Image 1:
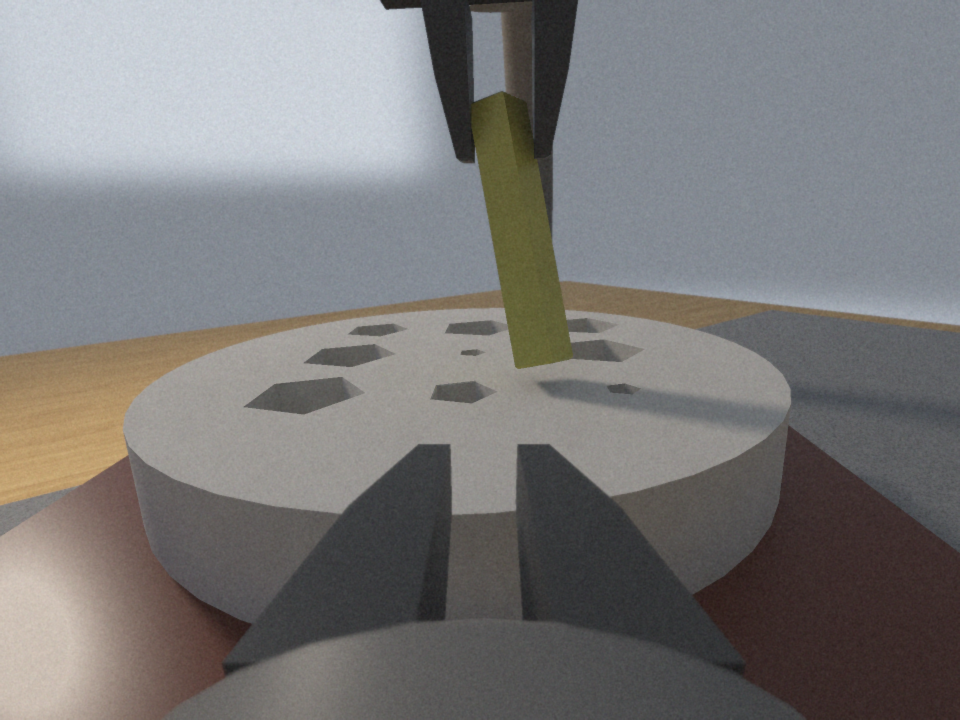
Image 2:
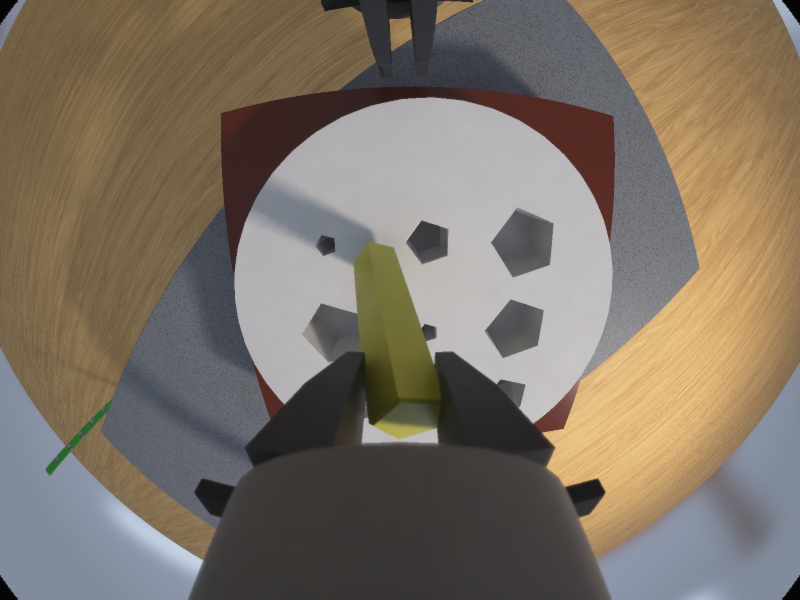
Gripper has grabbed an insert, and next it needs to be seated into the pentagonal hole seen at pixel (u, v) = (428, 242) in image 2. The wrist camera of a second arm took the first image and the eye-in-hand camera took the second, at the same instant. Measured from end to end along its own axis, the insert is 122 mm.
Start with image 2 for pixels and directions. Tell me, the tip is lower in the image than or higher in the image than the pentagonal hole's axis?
lower
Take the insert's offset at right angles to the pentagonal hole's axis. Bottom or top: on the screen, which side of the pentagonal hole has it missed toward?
bottom
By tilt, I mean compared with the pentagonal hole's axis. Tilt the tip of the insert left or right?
Right
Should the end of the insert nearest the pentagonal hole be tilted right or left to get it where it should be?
right
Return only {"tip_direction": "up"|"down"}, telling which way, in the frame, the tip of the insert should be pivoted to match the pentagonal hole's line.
{"tip_direction": "down"}
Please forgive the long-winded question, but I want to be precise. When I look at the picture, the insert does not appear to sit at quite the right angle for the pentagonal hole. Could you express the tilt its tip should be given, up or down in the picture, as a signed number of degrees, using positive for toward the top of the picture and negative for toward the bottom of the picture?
-15°
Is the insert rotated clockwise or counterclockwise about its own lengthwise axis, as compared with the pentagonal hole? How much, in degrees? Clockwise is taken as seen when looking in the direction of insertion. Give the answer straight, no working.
clockwise, 1°
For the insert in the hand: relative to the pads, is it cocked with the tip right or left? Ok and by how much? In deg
left, 9°
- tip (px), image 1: (541, 364)
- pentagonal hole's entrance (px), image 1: (462, 391)
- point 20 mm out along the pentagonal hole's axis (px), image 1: (460, 348)
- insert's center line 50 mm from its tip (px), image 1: (522, 257)
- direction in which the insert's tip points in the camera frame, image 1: [0.18, 0.98, -0.02]
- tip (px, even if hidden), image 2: (375, 259)
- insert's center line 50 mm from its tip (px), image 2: (384, 303)
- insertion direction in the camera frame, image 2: [0.00, -0.35, 0.94]
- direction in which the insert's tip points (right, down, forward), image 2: [-0.16, -0.57, 0.80]
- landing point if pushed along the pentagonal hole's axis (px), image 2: (376, 256)
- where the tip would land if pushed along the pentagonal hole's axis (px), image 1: (541, 383)
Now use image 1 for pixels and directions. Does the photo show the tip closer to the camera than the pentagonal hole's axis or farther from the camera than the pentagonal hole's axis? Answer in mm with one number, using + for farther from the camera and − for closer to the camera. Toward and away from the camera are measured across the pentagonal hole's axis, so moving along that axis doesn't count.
8.8
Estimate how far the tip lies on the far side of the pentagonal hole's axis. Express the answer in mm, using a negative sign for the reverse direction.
8.8
